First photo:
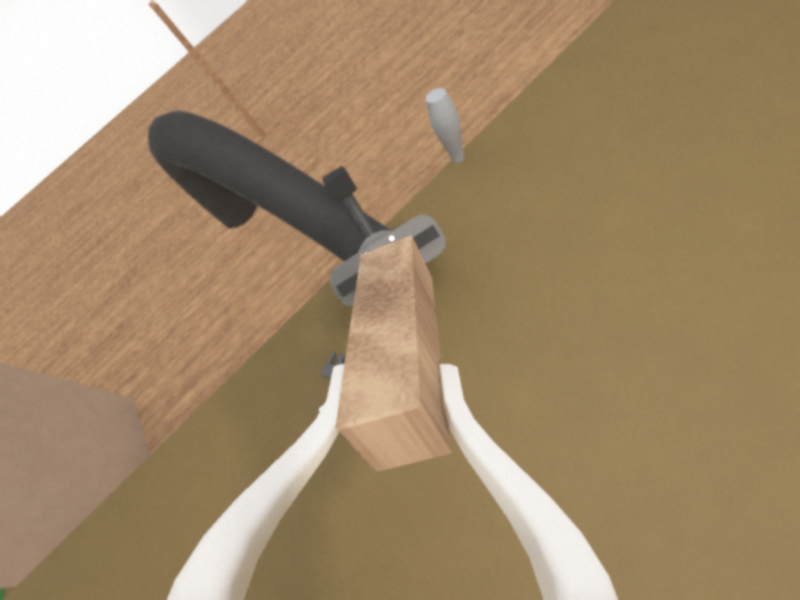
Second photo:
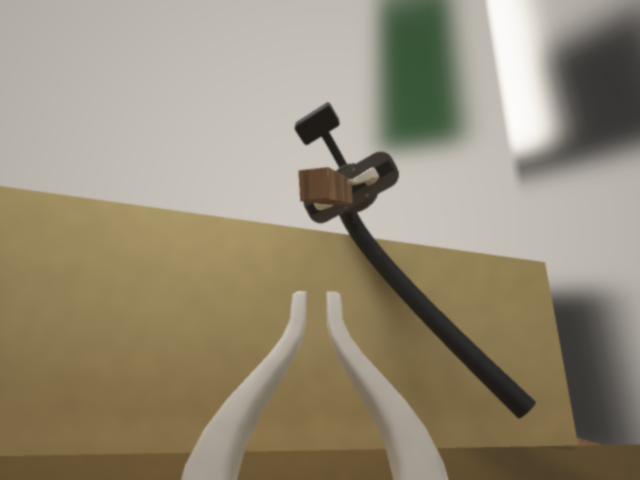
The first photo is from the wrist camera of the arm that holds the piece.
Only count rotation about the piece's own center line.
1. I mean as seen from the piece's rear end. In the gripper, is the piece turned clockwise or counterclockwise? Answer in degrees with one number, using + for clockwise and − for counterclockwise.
-24
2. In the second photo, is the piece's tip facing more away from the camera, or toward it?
Toward
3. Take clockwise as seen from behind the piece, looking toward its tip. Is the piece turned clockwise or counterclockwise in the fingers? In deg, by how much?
24° counterclockwise
